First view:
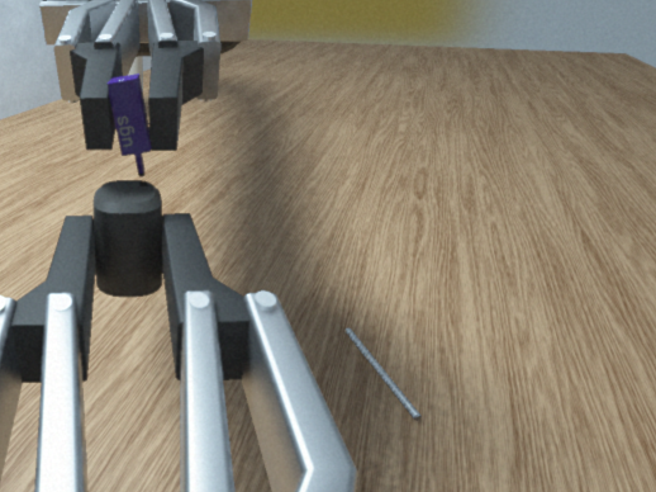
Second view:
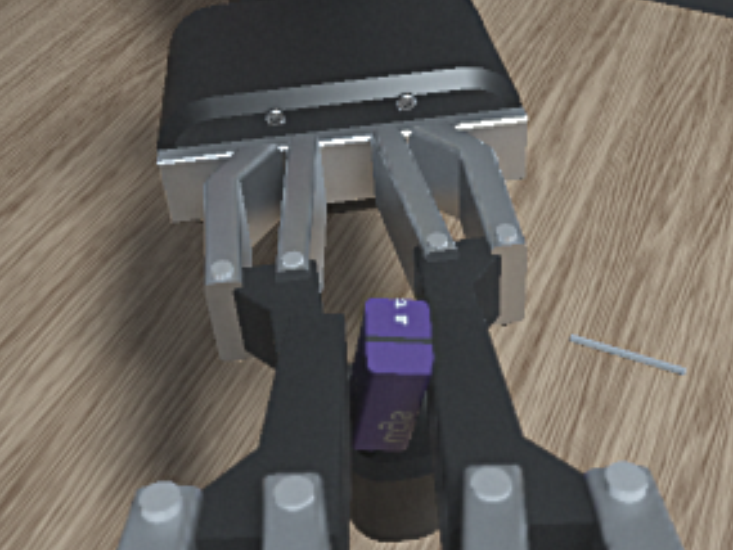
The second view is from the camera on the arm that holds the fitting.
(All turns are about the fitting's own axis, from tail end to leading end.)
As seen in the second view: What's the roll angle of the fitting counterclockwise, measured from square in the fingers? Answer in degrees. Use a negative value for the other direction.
0
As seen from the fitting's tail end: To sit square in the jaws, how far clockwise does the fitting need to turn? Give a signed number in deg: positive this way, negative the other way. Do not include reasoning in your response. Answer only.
0
